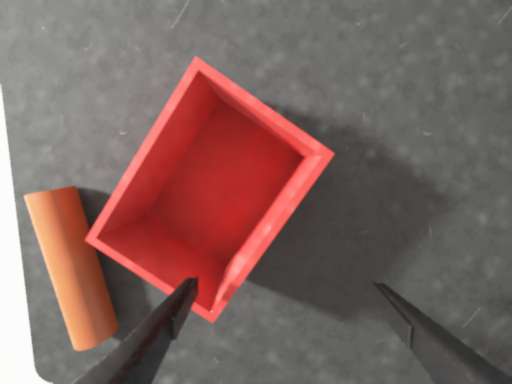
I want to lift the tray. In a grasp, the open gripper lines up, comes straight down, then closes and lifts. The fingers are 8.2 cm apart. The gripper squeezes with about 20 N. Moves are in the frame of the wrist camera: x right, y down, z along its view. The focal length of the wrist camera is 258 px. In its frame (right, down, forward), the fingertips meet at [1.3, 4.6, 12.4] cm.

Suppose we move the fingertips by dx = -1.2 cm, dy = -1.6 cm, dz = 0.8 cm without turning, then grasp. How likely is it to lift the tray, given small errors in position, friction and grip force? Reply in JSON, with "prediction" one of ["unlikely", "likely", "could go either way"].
{"prediction": "likely"}

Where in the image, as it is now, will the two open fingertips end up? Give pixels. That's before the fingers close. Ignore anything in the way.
[178, 247] and [339, 251]
